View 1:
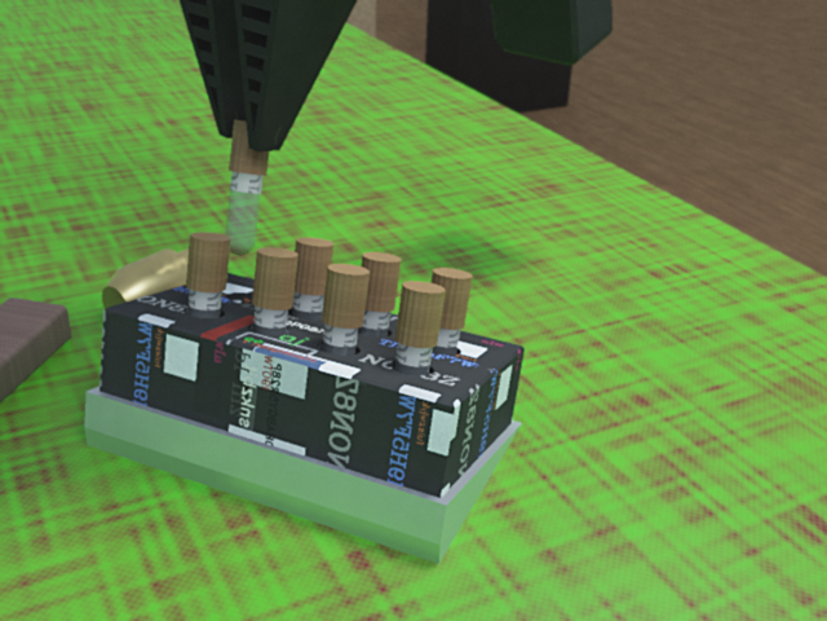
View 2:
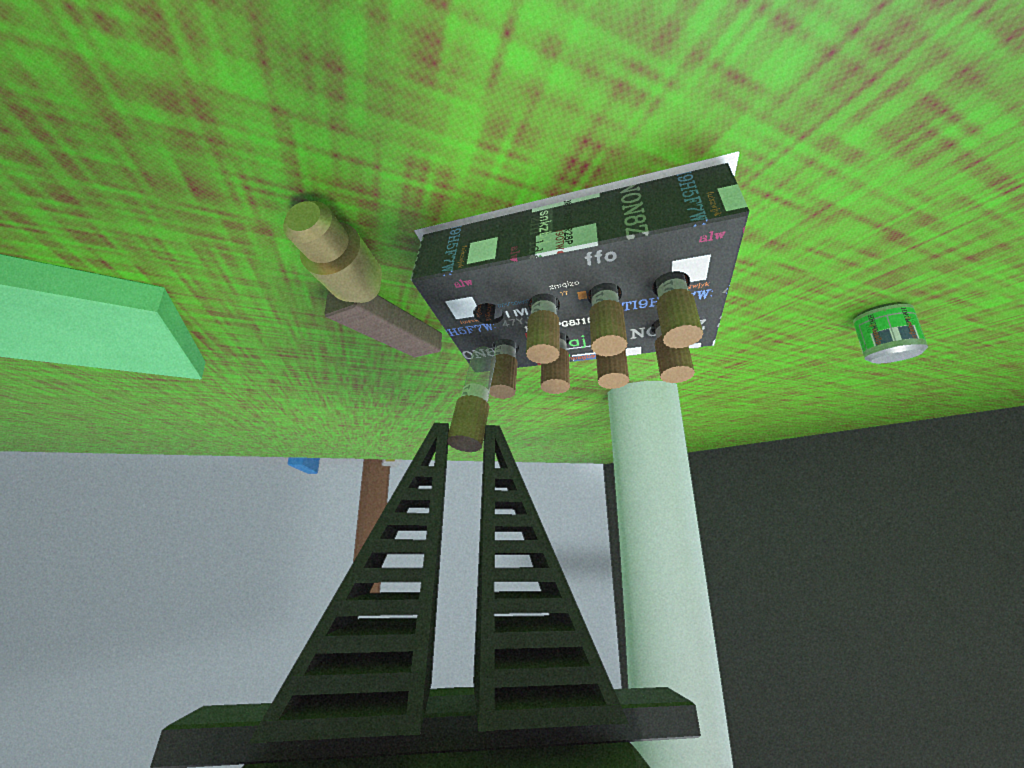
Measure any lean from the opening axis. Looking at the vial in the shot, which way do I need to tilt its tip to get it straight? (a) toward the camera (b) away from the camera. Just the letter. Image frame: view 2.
a
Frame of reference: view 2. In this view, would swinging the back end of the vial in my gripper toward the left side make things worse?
Yes
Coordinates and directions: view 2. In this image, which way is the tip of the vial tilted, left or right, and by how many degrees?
Right, 4 degrees
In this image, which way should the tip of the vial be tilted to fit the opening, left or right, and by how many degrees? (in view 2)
Left, 4 degrees
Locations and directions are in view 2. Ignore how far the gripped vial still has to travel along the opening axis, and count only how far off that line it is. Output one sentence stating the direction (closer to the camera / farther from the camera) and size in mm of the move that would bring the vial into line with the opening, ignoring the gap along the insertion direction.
Move it 3.7 mm closer to the camera.
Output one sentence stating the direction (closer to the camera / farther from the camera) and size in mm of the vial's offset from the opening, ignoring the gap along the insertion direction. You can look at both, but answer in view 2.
The vial is 3.7 mm farther from the camera.
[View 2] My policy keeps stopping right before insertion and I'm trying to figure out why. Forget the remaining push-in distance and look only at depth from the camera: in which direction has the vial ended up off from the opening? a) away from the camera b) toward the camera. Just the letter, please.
a
